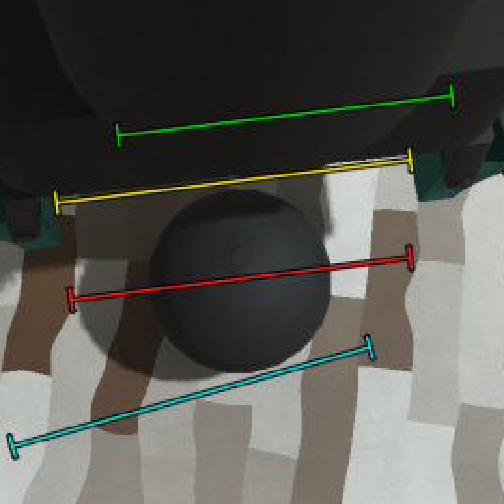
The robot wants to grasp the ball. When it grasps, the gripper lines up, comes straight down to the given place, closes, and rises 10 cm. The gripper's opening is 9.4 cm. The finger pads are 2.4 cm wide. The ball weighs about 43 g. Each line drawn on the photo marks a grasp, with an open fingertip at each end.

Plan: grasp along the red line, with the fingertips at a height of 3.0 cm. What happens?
It's held firmly, and lifts cleanly.
